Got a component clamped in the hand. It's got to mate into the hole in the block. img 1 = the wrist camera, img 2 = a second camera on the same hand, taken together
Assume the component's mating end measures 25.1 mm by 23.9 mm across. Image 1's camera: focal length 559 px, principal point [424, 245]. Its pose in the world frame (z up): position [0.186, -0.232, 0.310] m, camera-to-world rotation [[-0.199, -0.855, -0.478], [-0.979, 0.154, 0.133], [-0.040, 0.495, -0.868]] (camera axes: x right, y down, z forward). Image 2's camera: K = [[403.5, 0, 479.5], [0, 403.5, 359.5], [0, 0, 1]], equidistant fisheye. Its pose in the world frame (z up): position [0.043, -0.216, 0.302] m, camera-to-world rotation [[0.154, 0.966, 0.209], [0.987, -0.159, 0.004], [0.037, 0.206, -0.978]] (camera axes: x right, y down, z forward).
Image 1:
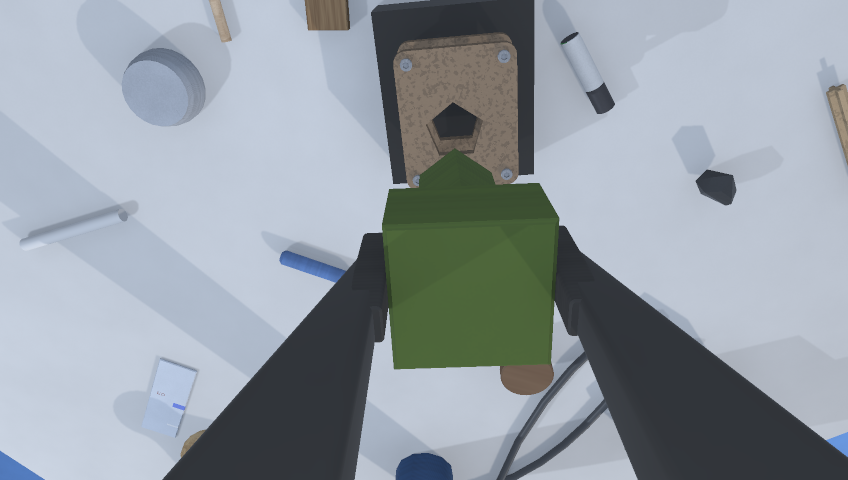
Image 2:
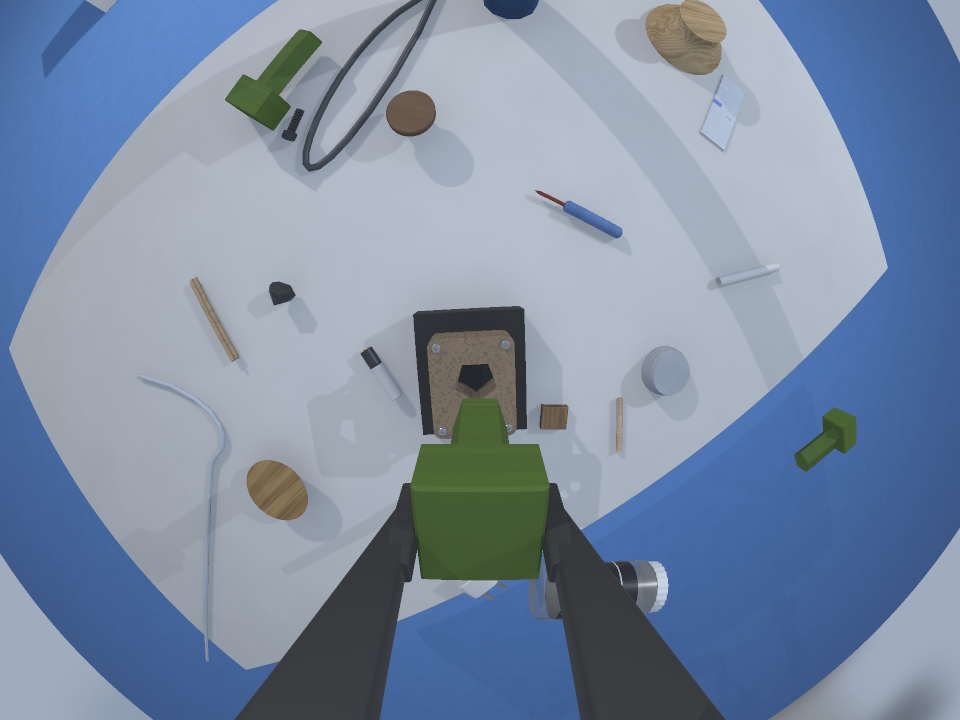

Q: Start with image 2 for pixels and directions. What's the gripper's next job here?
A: Swing the component's tail end 3° right and 5° to the near side, pivoting on its tip. Turn it 3° counterclockwise, as seen from its tail end. Move the component 0.1 cm to the near side. Then guide it straight in.
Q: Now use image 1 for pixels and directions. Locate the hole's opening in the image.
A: [454, 131]
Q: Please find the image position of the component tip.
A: [455, 183]
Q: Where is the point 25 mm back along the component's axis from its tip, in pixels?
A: [458, 208]
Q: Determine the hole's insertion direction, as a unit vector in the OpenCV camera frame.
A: [0.04, -0.49, 0.87]
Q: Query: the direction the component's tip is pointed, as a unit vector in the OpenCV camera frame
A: [0.01, -0.41, 0.91]
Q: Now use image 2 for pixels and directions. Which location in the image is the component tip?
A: [480, 418]
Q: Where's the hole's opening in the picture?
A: [475, 381]
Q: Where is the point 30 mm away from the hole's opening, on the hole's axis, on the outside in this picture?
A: [477, 396]
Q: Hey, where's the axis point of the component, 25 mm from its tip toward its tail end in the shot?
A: [480, 445]
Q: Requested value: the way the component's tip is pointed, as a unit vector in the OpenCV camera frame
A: [0.00, -0.29, 0.96]
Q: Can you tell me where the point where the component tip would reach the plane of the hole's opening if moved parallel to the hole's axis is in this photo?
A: [476, 383]
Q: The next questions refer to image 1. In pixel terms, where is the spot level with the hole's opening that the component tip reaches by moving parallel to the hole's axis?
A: [454, 129]
